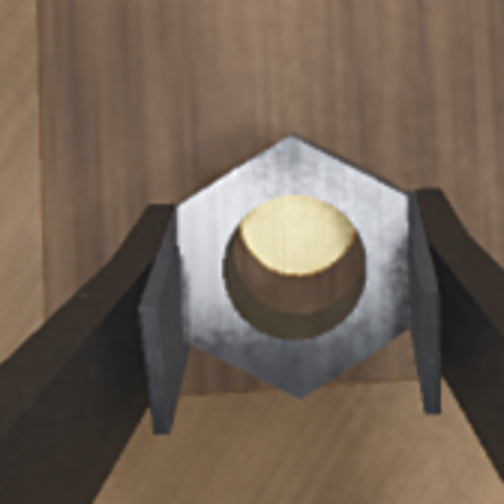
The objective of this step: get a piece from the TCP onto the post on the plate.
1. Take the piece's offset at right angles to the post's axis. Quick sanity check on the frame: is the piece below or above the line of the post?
Below

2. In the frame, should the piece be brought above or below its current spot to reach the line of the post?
Above

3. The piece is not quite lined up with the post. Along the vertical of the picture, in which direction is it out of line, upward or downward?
Downward

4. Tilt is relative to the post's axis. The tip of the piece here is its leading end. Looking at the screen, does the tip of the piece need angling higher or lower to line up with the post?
Lower

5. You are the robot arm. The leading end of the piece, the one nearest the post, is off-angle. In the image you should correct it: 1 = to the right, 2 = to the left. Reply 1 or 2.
2

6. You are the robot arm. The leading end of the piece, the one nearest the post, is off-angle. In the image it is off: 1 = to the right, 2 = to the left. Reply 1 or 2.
1
